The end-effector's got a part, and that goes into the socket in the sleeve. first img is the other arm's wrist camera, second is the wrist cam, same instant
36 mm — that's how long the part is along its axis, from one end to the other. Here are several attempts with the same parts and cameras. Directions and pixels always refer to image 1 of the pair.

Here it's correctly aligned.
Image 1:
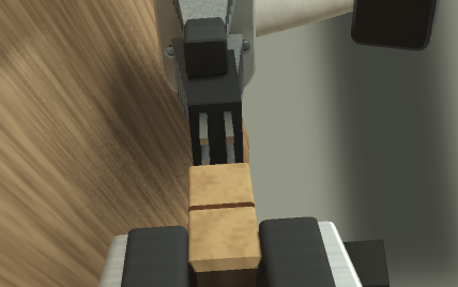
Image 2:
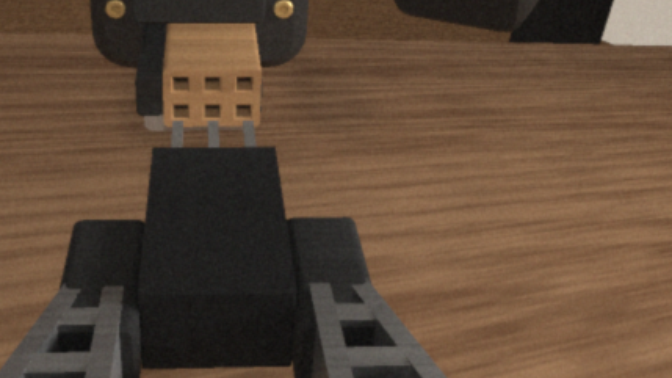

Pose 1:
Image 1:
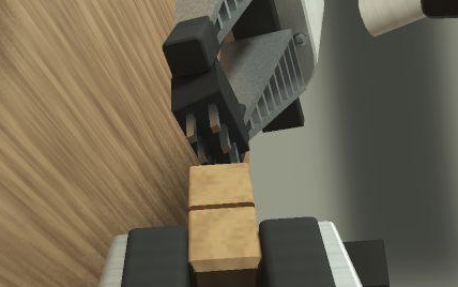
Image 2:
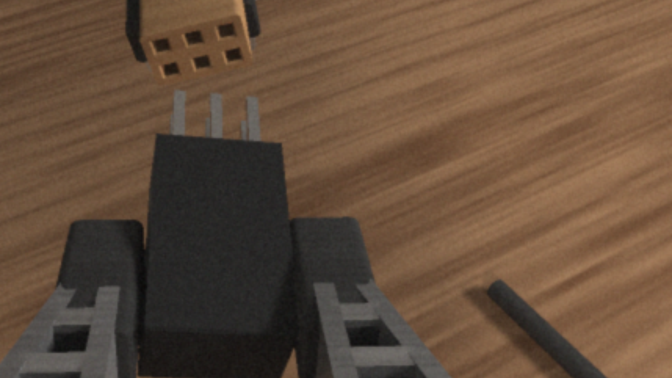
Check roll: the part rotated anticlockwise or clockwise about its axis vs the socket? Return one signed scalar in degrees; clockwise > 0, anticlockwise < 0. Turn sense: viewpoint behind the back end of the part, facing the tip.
21

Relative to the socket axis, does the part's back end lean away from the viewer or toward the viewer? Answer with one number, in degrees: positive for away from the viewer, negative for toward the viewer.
4

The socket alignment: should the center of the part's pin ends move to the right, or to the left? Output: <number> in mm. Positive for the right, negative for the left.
0.7

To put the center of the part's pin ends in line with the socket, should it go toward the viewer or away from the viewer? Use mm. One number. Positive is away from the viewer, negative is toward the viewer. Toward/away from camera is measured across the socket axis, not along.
1.4
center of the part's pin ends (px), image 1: [214, 154]

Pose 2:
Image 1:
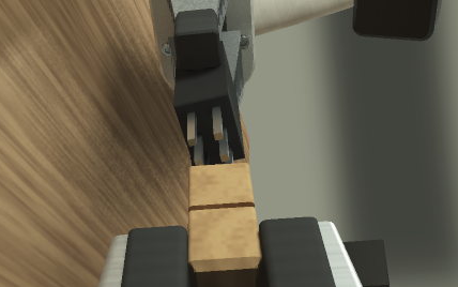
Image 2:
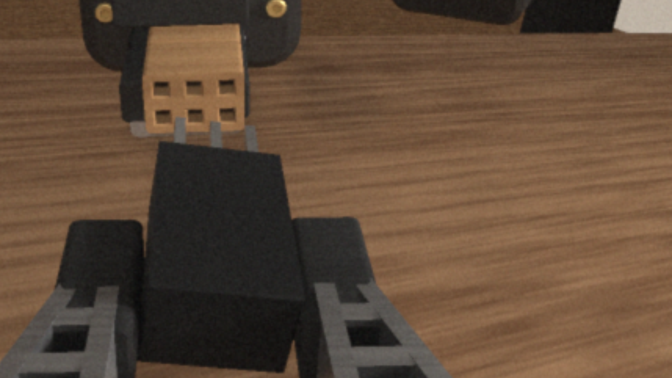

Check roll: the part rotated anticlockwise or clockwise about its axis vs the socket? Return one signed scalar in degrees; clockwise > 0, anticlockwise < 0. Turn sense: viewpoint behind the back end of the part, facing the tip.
11

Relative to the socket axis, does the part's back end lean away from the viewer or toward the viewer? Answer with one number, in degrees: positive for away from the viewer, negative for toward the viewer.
-1

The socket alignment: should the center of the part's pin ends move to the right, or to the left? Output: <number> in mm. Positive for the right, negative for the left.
1.3

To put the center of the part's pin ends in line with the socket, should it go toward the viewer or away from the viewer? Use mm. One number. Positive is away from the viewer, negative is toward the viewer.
2.6
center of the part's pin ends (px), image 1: [211, 161]

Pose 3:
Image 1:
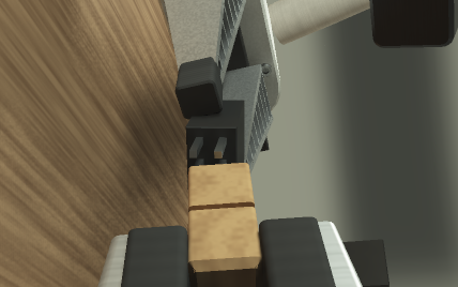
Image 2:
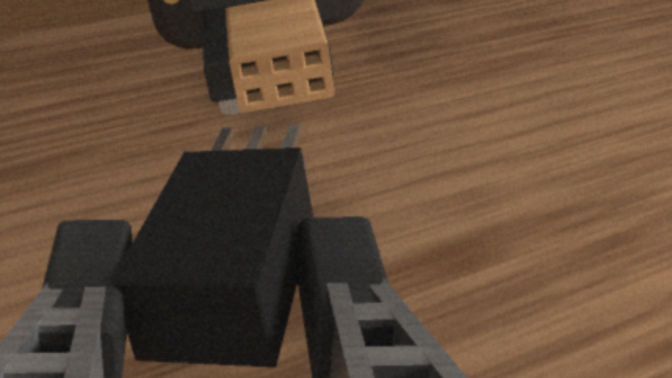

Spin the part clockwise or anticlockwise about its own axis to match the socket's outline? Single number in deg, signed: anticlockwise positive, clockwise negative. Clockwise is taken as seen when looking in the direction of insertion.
-2

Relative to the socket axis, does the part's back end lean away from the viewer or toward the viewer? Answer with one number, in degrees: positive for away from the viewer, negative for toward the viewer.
16

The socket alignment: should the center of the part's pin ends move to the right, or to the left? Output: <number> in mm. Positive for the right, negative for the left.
2.7

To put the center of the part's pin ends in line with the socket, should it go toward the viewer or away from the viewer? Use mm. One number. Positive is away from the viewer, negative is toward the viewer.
-4.5
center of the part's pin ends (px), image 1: [206, 178]

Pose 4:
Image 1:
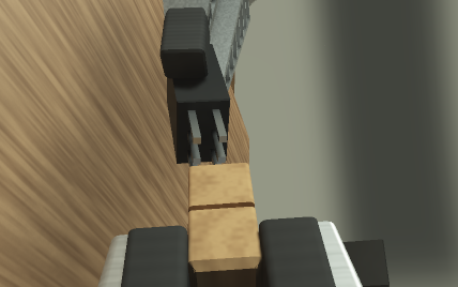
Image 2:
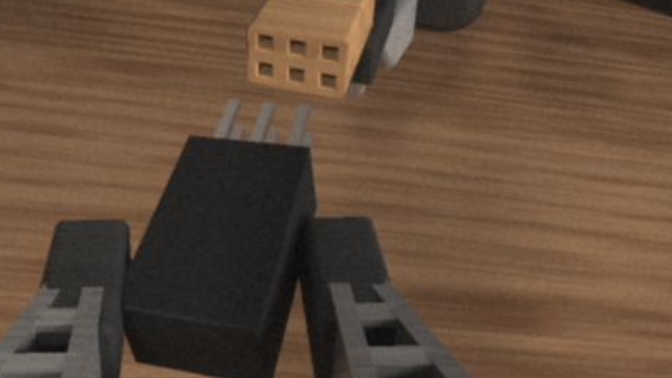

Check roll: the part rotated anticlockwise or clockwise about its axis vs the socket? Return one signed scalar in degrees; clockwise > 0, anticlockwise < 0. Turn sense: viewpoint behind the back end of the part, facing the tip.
-5

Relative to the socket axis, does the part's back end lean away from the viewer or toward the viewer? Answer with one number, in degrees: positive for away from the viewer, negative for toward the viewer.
-3

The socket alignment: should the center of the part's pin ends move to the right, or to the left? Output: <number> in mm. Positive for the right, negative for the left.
1.8

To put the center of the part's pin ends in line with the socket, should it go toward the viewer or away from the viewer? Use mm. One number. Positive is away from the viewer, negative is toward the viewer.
0.0
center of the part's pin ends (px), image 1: [209, 160]
